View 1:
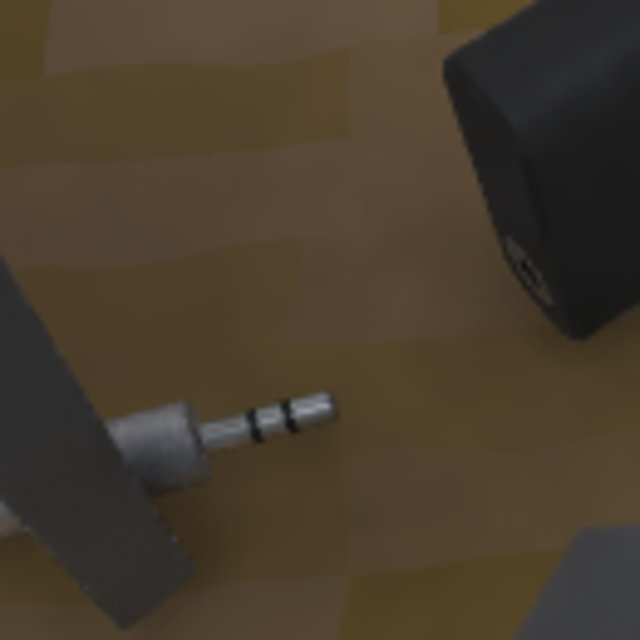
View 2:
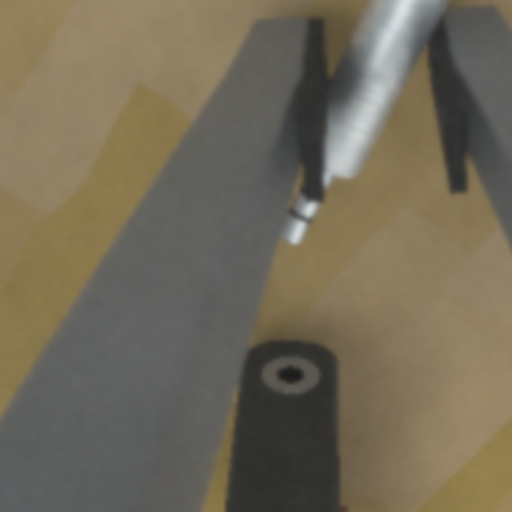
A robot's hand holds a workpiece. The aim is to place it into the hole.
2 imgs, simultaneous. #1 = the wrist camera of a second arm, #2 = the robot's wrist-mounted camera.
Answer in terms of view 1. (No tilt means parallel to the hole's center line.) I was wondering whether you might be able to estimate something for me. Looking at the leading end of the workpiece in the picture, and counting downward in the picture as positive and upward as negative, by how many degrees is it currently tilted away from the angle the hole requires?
+19°

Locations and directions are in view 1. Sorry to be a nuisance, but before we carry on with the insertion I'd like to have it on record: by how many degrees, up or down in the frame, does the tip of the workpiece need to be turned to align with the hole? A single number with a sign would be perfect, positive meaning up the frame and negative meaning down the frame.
+19°

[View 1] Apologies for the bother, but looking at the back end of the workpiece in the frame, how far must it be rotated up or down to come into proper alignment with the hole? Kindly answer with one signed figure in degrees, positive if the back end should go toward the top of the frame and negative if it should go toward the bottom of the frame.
-19°

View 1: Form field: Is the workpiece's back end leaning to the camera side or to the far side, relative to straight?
The back end leans 11° to the far side.

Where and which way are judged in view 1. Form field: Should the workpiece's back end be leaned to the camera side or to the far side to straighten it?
The back end should be leaned 11° to the camera side.

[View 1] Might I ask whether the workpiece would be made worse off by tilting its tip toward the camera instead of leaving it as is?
Yes
